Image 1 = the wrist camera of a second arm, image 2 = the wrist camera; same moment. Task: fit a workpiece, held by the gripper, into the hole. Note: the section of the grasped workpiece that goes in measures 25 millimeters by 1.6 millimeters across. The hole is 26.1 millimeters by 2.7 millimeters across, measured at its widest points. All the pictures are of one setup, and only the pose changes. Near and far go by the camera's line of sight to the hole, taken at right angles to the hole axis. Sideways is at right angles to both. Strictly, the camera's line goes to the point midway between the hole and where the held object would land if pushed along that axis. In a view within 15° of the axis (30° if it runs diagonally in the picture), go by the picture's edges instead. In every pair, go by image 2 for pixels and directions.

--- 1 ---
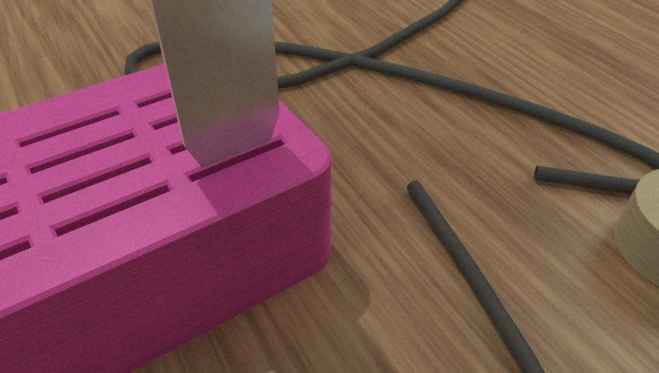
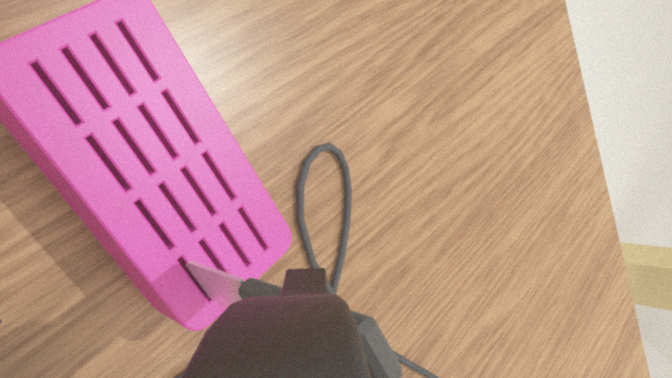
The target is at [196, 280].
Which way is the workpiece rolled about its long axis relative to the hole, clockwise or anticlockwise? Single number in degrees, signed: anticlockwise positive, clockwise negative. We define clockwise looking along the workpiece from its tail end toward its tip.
0
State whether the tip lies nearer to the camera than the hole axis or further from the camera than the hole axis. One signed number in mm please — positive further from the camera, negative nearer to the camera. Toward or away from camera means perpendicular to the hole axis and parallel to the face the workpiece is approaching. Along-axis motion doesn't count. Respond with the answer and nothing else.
0.1
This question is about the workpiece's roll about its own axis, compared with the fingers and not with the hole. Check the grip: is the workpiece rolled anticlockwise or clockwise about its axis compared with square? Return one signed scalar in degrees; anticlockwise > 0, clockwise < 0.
28
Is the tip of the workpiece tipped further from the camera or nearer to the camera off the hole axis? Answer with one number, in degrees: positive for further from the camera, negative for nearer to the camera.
0
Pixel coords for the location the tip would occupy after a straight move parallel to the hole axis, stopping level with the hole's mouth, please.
[196, 279]
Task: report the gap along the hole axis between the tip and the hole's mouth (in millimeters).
1.2

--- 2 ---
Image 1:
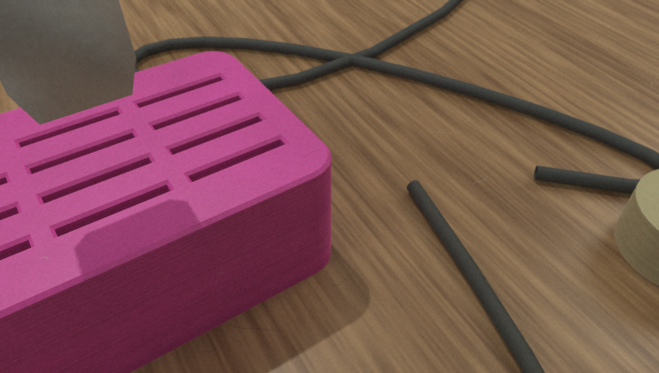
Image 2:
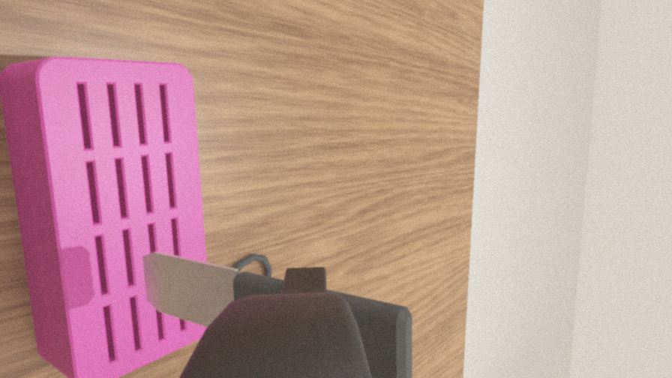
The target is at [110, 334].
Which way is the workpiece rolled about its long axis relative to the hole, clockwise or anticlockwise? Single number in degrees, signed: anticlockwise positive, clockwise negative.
0
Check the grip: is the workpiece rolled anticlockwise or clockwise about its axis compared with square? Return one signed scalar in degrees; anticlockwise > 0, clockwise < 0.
0
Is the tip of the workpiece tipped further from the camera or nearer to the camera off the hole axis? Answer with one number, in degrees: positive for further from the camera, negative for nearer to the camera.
-4
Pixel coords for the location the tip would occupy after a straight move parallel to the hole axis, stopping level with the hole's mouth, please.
[117, 267]
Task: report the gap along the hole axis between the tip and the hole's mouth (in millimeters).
22.8

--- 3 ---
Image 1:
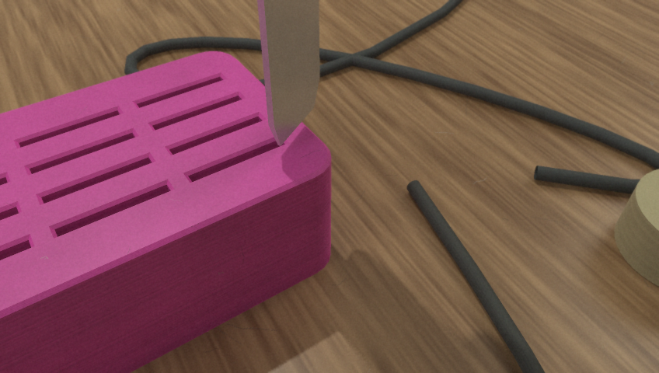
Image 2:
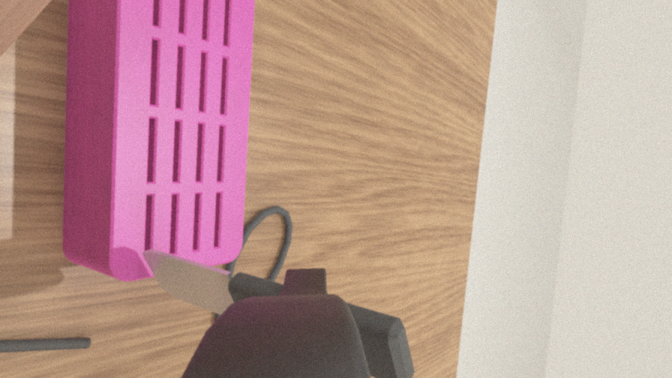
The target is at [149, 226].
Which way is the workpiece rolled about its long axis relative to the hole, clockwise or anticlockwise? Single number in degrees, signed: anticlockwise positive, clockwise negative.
31
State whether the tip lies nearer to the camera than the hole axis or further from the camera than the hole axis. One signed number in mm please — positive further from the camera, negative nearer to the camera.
6.6
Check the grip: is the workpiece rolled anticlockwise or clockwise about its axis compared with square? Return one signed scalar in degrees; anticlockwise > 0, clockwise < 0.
23
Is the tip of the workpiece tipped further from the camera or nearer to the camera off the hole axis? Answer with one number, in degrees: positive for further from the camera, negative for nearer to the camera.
-2
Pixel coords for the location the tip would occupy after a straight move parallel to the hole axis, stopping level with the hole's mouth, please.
[148, 268]
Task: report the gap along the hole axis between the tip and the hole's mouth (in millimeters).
2.4
